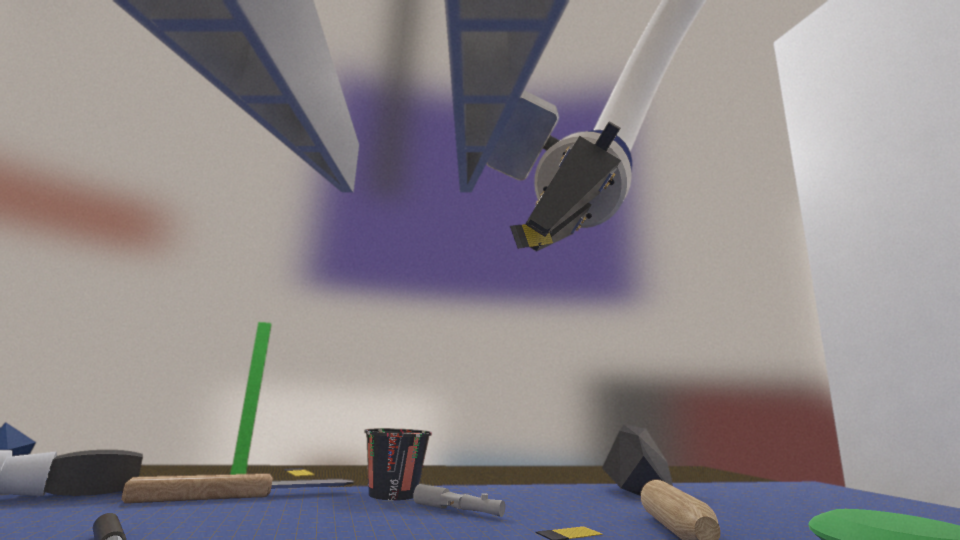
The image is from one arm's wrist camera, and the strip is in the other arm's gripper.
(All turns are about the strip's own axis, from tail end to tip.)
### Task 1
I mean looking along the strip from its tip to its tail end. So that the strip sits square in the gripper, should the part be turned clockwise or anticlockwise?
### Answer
anticlockwise
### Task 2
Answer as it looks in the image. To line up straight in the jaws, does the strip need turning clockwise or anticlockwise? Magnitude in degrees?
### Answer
anticlockwise, 28°
